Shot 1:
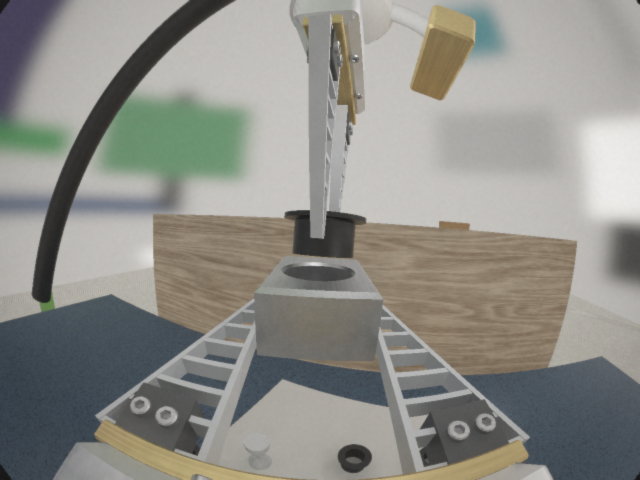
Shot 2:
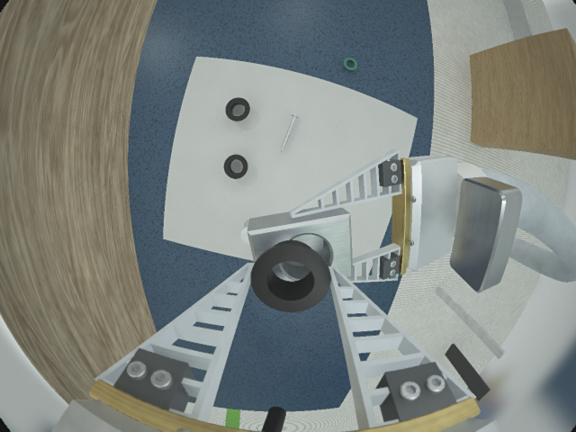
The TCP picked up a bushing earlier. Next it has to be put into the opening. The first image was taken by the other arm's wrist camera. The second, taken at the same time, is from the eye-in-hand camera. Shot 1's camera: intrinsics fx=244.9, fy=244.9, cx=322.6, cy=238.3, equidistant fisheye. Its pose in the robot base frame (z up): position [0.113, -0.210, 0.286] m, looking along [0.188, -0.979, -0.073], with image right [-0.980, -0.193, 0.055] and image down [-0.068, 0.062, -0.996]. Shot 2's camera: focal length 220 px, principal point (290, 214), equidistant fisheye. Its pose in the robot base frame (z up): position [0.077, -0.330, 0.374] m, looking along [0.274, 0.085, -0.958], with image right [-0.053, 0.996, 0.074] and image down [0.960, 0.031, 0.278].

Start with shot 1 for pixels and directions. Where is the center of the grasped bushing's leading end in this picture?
(322, 255)
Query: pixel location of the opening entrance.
(318, 270)
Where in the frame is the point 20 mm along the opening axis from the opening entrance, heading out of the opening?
(320, 223)
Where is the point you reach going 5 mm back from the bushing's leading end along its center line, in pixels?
(323, 244)
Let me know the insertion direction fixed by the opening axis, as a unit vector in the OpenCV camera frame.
[-0.05, 0.99, 0.12]
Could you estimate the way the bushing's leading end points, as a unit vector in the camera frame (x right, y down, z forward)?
[-0.07, 1.00, -0.02]
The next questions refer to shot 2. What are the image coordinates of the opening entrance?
(306, 259)
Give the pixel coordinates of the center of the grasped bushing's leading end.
(291, 263)
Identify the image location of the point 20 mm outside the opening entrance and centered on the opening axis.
(314, 277)
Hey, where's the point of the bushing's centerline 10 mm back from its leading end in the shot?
(291, 273)
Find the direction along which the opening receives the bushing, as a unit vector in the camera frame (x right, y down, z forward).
[-0.12, -0.27, 0.95]
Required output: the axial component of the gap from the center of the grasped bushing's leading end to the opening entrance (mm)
4.9 mm
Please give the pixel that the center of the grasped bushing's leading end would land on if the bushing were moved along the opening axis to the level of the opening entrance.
(290, 259)
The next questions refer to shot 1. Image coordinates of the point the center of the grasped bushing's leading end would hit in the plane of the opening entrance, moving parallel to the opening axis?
(322, 265)
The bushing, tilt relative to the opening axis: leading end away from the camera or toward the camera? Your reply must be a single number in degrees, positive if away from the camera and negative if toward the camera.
-8
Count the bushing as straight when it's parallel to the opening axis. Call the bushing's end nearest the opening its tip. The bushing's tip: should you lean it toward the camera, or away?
away
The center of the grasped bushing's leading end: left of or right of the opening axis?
Right
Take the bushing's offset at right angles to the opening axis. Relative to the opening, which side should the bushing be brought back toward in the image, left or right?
Left
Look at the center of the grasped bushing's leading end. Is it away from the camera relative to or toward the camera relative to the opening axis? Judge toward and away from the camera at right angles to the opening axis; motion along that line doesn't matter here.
Away
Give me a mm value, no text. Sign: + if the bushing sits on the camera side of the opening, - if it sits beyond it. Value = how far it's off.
-9.1
